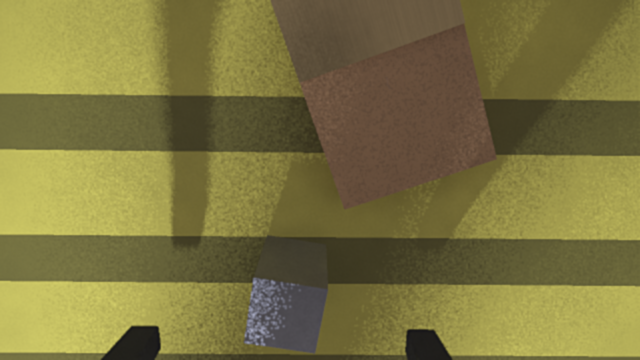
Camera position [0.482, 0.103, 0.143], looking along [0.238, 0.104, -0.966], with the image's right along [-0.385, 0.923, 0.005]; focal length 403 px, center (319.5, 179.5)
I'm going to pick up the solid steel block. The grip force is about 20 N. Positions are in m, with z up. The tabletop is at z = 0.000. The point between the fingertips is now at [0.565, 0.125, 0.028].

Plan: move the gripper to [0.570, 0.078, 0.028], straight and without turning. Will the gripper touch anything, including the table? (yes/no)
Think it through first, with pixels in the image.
Path of the gripper's tip: [283, 339] to [140, 301]
Height above the table: 0.028 m to 0.028 m
After 0.030 m, a finger hits the solid steel block at [321, 307].
Answer: yes

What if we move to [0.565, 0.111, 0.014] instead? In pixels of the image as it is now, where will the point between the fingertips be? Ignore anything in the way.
[250, 301]

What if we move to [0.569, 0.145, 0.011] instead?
[331, 334]

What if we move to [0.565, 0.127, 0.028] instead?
[287, 341]

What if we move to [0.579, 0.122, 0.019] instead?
[262, 349]
